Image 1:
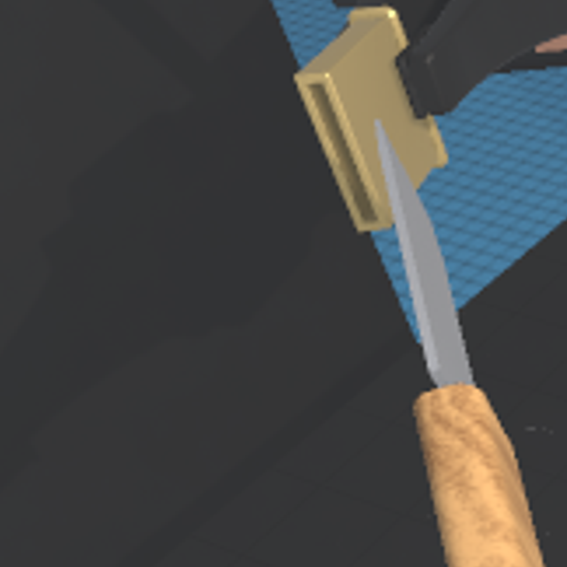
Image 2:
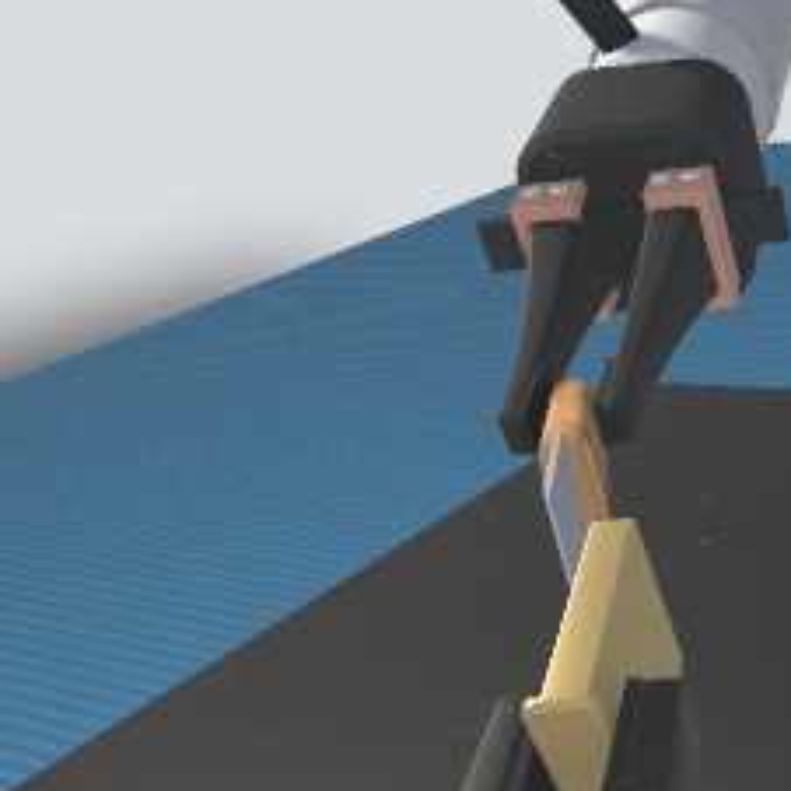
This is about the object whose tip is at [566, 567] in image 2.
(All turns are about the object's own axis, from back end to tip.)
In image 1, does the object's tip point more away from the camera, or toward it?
Away
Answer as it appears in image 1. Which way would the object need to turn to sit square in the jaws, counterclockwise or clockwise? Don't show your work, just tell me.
Counterclockwise
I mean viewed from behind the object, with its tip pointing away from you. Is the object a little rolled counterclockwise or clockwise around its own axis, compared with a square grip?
Clockwise
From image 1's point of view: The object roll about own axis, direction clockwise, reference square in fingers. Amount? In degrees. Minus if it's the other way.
3
